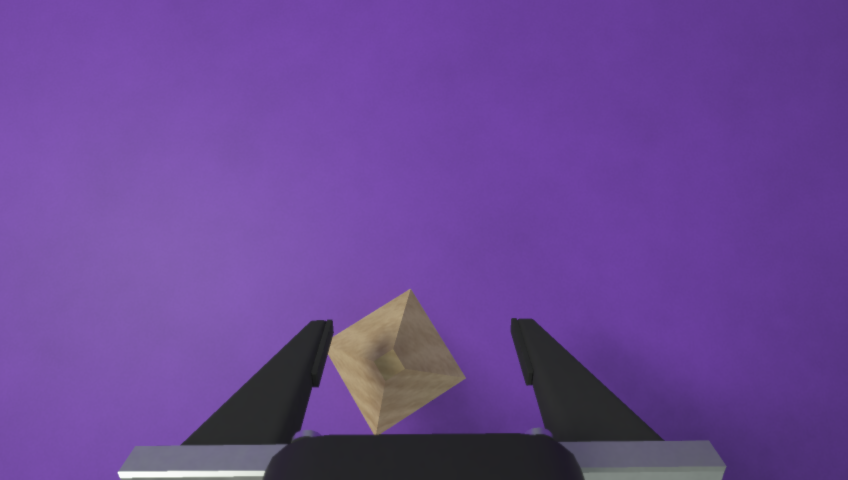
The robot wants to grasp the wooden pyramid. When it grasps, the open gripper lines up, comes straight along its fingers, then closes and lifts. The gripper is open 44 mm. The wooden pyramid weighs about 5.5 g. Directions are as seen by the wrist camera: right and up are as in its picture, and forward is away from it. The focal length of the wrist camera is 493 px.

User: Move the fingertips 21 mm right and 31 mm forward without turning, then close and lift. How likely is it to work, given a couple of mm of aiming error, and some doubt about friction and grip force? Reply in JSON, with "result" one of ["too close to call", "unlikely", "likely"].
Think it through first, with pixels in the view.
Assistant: Open fingertips: (418, 306) and (559, 305)
Their height above the table: 5 mm
Way in: a finger hits the wooden pyramid at (396, 354).
Answer: {"result": "unlikely"}

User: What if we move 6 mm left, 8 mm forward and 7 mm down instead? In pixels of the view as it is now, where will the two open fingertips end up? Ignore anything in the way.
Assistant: (316, 344) and (482, 343)

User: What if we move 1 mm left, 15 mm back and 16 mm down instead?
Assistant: (318, 411) and (519, 409)
